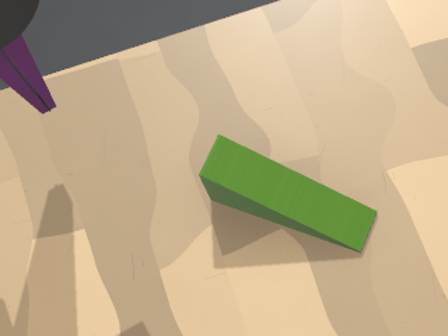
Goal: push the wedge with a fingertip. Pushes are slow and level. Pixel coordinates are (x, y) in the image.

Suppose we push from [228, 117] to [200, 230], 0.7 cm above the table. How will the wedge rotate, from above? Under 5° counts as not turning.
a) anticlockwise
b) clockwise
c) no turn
a
